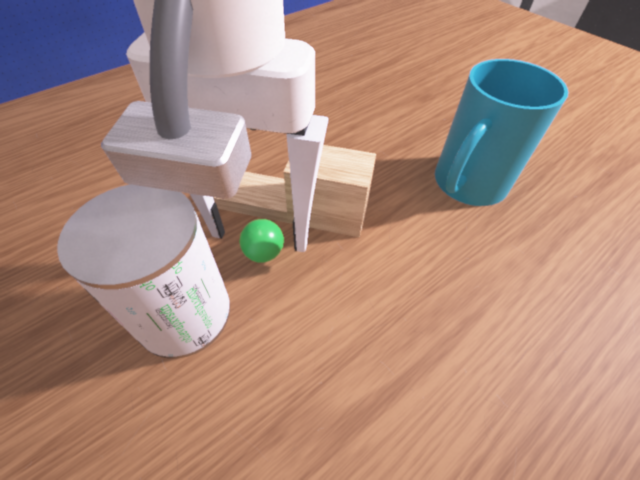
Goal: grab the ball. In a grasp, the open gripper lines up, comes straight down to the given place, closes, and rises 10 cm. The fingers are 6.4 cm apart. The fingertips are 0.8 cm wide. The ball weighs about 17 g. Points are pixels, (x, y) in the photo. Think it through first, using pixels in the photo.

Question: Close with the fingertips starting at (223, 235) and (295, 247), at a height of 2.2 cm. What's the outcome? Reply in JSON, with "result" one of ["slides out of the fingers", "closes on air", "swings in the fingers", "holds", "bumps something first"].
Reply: Way in: clear.
The fingers overlap it by 1.5 cm from their tips.
Width at the pads: 3.6 cm
Once gripped, the pads press on it about 10° from head-on.
Weight: about 17 g
Center of mass: (261, 240), 0.4 cm horizontally from the middle of where it's gripped
The pads can hold that.
Answer: {"result": "holds"}
